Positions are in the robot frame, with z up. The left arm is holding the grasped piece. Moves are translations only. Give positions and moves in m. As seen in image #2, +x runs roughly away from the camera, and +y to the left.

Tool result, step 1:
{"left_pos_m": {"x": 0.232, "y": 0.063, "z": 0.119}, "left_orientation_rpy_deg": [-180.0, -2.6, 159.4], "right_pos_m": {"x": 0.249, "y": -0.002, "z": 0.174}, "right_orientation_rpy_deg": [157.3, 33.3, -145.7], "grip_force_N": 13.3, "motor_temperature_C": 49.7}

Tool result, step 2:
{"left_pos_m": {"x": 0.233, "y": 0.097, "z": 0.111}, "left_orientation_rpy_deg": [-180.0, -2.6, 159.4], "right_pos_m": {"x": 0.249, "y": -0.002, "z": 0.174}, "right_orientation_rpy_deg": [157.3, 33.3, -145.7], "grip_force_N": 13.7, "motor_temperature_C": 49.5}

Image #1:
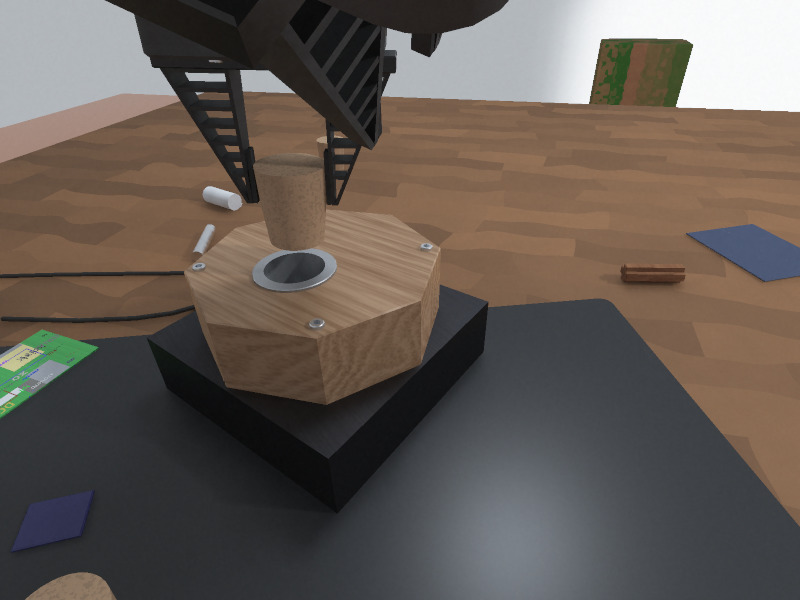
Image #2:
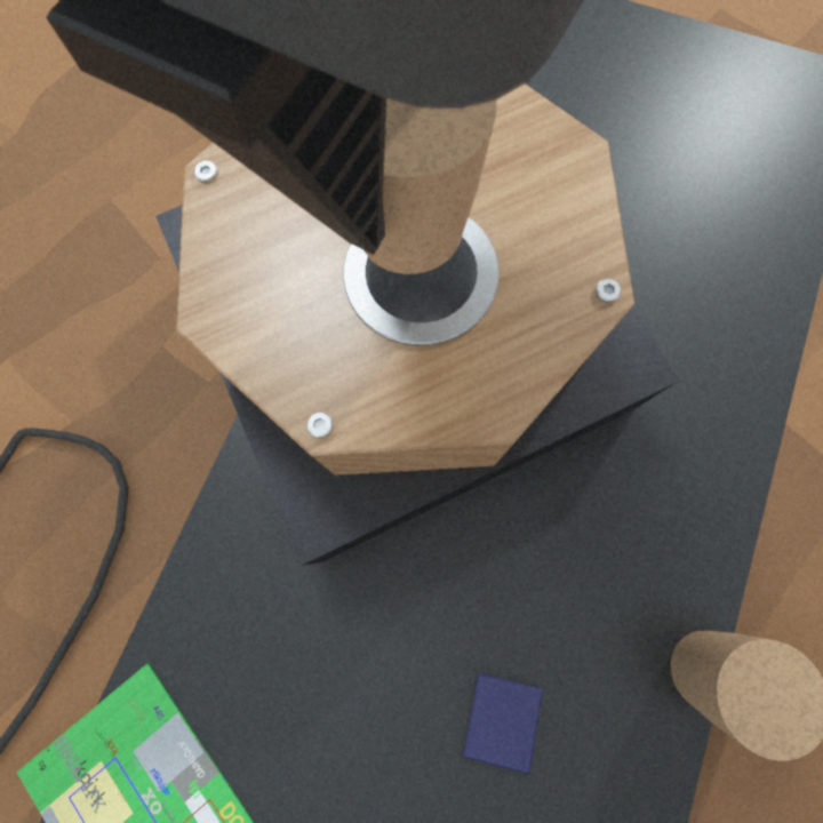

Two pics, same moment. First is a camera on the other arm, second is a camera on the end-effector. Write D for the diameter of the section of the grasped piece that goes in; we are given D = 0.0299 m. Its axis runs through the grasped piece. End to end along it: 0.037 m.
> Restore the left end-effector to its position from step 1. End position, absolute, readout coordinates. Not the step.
{"x": 0.232, "y": 0.063, "z": 0.119}
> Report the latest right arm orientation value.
[157.3, 33.3, -145.7]
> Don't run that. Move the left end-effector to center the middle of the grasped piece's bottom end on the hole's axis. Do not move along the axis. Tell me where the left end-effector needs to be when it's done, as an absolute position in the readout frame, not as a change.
{"x": 0.229, "y": 0.094, "z": 0.111}
